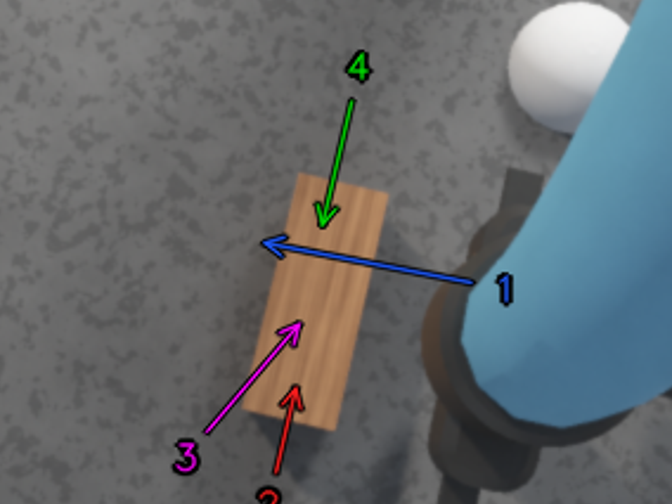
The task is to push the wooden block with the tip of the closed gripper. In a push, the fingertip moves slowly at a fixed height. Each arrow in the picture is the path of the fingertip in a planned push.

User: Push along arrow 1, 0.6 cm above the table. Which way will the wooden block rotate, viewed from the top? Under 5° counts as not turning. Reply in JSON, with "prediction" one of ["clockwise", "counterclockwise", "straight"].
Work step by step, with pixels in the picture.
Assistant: The push goes from (472, 282) to (264, 242).
In the picture, it goes mostly left.
The center of mass is at (315, 304).
The push's line passes above the center of mass.
Pushing left, above the center of mass, turns it counterclockwise.
Answer: {"prediction": "counterclockwise"}
